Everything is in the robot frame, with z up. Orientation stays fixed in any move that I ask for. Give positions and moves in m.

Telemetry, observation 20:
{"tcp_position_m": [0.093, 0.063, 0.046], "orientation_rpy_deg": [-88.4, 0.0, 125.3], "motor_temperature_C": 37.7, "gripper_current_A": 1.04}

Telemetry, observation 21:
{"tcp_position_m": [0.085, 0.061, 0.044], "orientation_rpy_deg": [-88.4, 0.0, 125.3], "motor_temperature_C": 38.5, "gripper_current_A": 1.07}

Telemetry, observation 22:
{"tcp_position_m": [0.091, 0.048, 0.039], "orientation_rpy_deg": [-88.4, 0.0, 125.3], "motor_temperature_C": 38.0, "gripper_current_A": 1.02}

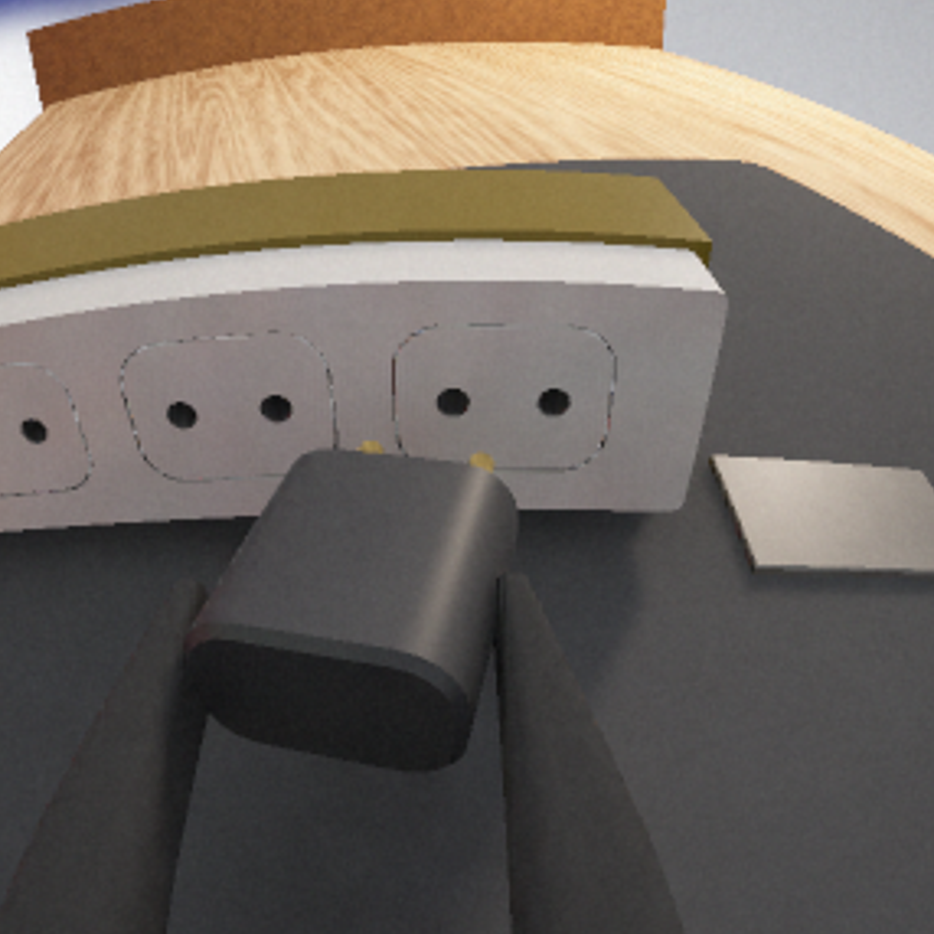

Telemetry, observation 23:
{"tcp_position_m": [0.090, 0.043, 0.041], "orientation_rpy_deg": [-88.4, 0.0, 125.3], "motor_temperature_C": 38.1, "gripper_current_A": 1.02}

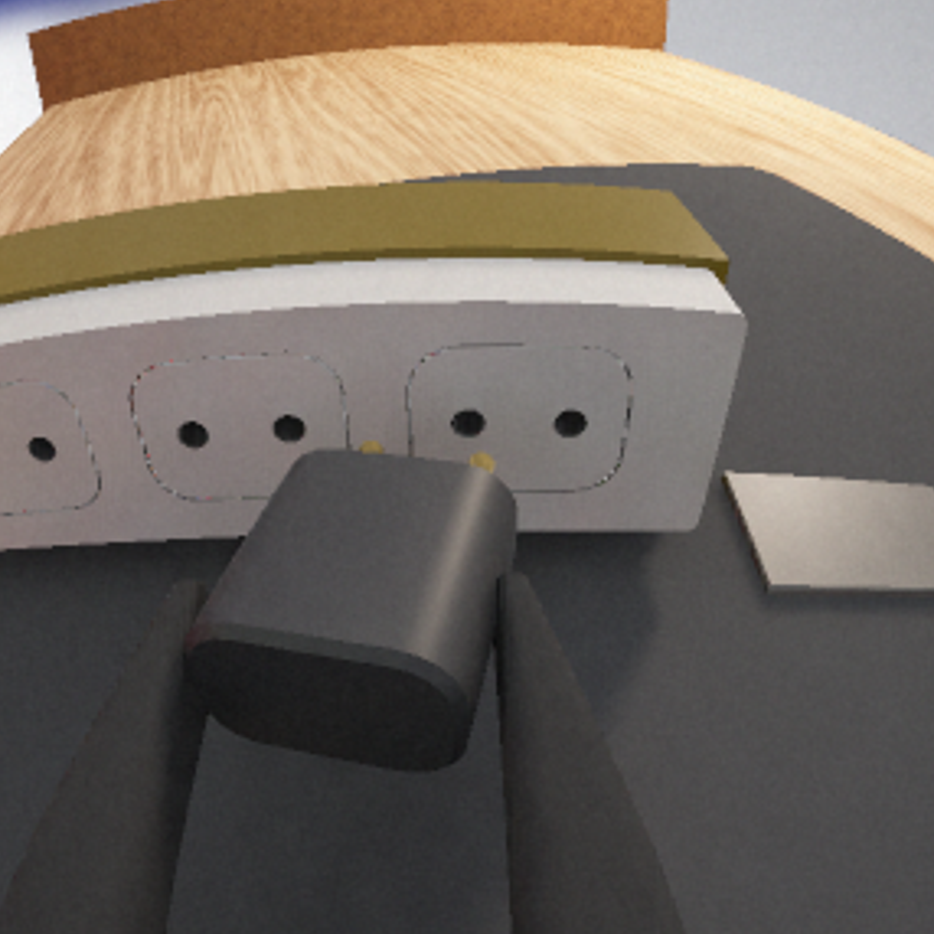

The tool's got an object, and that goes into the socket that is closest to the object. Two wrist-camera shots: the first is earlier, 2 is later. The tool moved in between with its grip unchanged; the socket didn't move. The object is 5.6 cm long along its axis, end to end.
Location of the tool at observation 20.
[0.093, 0.063, 0.046]
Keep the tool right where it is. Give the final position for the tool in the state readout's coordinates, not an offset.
[0.090, 0.043, 0.041]
